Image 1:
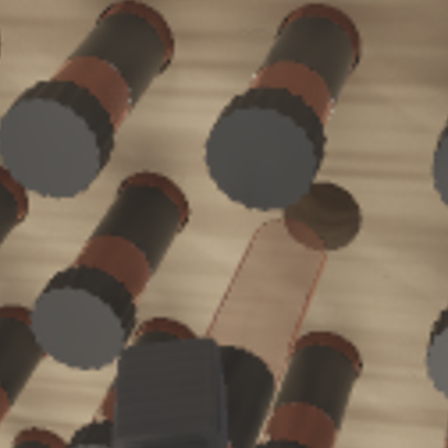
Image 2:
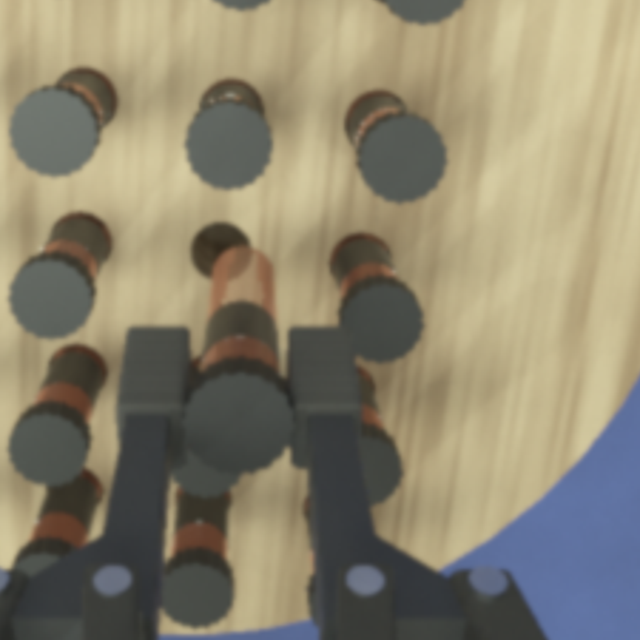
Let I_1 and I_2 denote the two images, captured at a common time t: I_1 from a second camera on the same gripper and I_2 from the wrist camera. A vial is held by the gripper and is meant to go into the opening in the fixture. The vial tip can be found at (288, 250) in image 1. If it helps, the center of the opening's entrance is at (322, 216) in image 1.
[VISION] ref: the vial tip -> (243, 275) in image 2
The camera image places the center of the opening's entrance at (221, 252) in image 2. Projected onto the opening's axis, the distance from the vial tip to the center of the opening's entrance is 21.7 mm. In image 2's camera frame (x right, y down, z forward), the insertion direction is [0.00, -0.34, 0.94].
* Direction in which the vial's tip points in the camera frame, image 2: [0.01, -0.33, 0.94]
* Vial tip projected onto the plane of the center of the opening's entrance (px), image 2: (243, 248)
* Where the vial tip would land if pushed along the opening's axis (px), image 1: (313, 191)
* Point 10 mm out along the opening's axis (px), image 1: (311, 243)
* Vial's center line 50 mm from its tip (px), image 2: (240, 357)
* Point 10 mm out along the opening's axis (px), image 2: (220, 264)
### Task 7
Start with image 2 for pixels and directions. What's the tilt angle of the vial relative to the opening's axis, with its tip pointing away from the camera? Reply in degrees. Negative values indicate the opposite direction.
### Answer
1
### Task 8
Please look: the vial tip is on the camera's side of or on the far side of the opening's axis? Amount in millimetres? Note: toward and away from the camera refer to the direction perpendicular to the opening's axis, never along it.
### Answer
Camera's side, 1.2 mm
